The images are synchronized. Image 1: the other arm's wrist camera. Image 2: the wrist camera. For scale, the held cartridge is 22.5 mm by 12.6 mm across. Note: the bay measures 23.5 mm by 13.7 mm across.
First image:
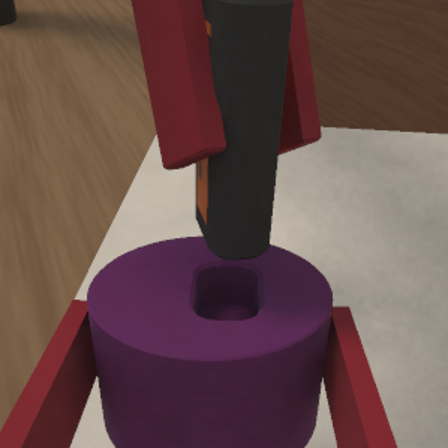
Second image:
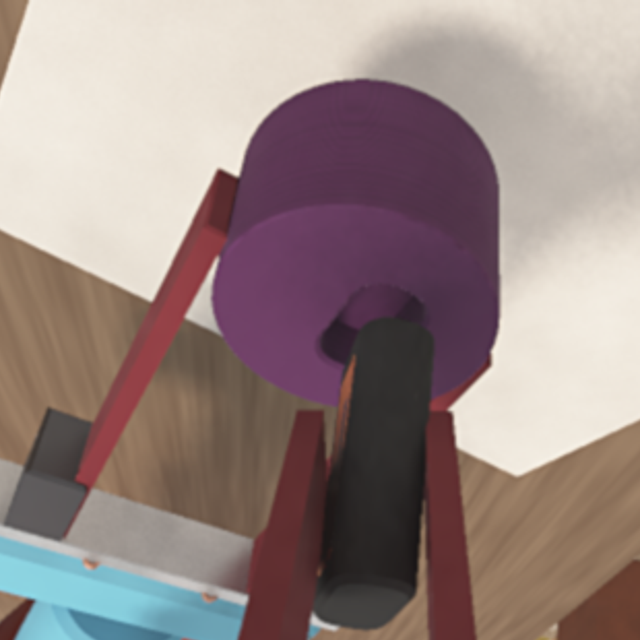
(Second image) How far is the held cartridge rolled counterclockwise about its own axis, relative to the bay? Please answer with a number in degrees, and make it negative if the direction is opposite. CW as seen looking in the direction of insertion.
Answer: 15

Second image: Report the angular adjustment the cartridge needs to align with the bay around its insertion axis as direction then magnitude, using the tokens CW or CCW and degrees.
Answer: CW 15

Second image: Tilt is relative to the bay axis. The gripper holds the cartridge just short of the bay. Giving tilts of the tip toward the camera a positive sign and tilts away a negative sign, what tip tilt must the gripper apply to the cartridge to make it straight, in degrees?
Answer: -5°

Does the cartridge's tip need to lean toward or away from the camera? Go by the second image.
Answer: It needs to lean away from the camera.

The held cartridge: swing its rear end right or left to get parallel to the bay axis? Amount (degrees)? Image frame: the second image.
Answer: 0°

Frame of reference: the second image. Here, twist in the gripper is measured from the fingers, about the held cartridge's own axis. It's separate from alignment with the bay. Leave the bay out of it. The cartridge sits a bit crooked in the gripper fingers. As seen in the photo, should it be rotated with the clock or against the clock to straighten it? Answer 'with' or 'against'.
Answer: against

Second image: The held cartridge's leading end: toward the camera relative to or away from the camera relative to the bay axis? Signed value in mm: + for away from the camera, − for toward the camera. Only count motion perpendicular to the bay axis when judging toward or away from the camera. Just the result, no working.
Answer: -5.4

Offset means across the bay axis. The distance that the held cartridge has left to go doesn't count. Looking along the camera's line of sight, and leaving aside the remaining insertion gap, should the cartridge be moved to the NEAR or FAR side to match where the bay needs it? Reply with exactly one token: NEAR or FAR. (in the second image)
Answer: FAR
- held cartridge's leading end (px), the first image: (230, 234)
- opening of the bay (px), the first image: (227, 288)
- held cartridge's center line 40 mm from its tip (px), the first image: (241, 20)
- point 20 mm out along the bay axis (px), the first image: (228, 197)
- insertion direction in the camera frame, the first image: [-0.02, 0.81, 0.59]
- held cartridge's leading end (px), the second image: (387, 355)
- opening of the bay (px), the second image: (370, 333)
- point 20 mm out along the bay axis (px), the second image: (361, 421)
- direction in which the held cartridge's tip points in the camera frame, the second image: [0.08, -0.89, 0.45]
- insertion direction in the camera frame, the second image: [0.07, -0.85, 0.52]
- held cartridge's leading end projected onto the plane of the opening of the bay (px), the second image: (390, 314)
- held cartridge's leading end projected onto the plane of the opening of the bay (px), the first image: (230, 274)

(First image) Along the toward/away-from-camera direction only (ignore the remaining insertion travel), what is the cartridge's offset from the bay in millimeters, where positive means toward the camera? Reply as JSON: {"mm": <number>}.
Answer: {"mm": -6.3}

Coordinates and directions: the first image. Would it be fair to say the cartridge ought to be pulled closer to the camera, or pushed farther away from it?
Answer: pulled

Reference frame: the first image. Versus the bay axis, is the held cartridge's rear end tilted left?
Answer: no

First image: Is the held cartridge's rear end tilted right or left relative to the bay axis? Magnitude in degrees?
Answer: right, 2°
